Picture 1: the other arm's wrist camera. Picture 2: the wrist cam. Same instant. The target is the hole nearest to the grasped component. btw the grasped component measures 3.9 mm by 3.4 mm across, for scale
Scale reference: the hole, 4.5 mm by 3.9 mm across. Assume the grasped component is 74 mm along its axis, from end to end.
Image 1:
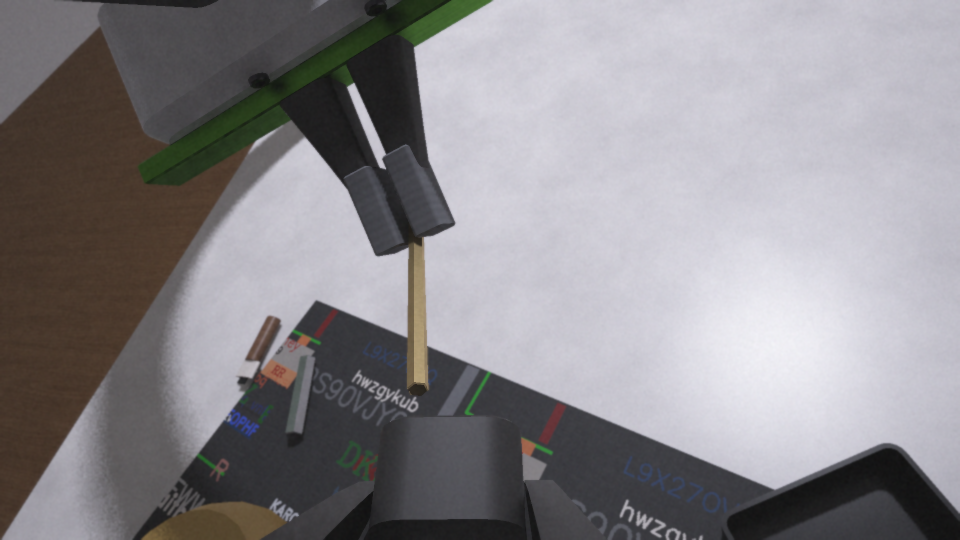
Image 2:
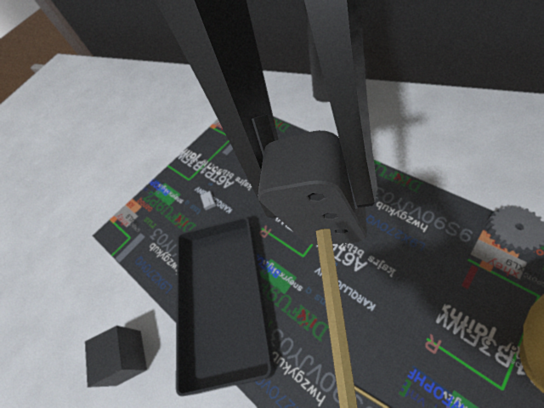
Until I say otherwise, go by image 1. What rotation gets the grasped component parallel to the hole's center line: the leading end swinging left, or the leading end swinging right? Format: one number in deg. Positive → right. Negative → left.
-4.2
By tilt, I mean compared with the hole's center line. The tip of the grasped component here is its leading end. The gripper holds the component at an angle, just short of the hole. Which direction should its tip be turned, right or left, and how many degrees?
Left, 4.2 degrees
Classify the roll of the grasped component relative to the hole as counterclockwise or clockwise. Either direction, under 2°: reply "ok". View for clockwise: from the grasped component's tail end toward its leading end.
clockwise
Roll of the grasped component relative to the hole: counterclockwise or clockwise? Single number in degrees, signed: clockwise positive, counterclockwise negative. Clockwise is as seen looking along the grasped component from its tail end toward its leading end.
12.7
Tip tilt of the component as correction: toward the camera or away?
As correction, the tip should be tilted 12.1° away from the camera.
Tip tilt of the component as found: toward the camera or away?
As found, the tip is tilted 12.1° toward the camera.
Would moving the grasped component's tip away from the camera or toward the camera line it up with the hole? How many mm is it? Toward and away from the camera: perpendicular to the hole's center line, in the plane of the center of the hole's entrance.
1.2 mm toward
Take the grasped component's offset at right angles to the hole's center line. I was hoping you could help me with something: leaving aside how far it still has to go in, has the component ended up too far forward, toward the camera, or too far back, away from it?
back
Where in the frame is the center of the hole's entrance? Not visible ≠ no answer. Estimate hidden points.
[424, 434]
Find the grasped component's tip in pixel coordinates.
[417, 390]
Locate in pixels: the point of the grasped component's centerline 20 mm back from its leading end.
[417, 315]
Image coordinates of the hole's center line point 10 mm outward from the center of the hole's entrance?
[427, 381]
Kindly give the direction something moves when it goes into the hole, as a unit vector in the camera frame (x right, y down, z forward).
[-0.01, 0.74, -0.67]
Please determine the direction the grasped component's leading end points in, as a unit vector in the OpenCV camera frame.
[0.09, 0.59, -0.80]
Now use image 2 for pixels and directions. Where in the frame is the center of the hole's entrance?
[315, 197]
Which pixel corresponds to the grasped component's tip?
[323, 230]
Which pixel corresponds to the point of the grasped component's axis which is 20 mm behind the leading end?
[335, 317]
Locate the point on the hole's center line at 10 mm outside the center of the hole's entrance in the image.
[314, 233]
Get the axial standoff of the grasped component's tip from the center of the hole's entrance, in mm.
8.9
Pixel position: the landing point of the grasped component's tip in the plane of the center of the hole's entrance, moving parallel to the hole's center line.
[323, 198]
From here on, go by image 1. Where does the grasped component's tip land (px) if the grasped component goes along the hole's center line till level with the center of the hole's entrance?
[413, 437]
